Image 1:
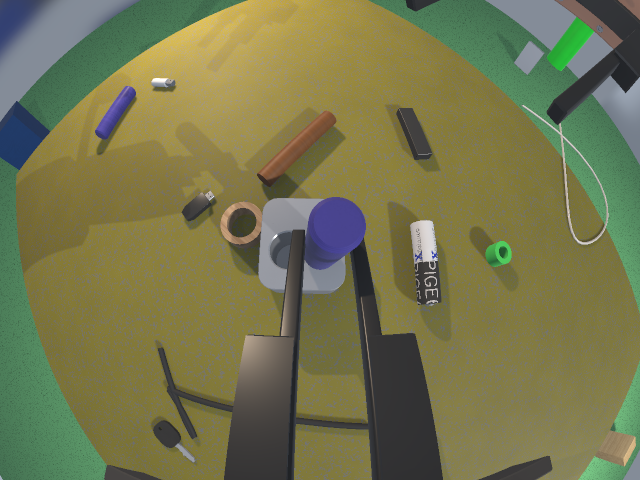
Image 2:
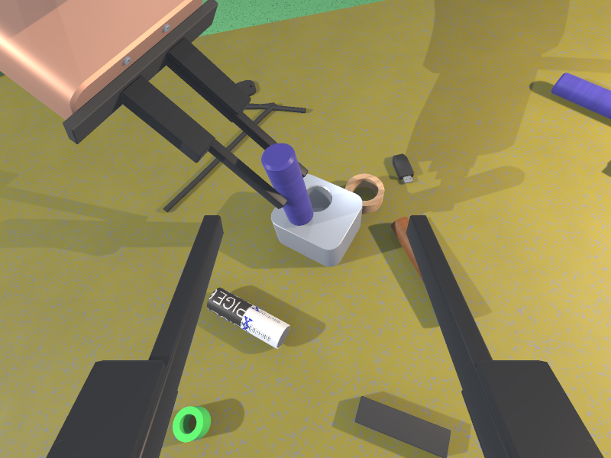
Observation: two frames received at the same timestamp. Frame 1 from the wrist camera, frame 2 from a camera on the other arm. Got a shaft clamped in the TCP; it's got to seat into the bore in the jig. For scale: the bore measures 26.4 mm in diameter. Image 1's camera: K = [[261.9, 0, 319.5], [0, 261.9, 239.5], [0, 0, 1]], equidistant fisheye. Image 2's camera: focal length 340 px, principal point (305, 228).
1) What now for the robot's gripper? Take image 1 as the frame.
Swing the shaft's rear end 3° to the left and 4° toward the top of the picture, pivoting on its tip. Move the shaft 22 mm to the left and 3 mm toward the top of the picture. Then slide it straight in.
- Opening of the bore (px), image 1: (288, 250)
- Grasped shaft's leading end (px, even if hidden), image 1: (319, 253)
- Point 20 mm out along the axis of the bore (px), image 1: (285, 242)
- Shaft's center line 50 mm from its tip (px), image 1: (328, 239)
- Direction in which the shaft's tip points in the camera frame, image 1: [-0.09, 0.19, 0.98]
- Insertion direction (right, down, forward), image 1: [-0.03, 0.26, 0.97]
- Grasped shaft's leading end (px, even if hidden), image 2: (300, 215)
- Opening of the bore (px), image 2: (316, 198)
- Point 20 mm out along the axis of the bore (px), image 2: (314, 185)
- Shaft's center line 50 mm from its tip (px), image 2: (287, 182)
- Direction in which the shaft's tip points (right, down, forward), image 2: [0.17, 0.44, 0.88]
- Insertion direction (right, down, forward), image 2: [0.09, 0.46, 0.89]
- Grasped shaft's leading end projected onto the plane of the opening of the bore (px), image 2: (301, 216)
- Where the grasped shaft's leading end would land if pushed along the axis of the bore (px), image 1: (319, 254)
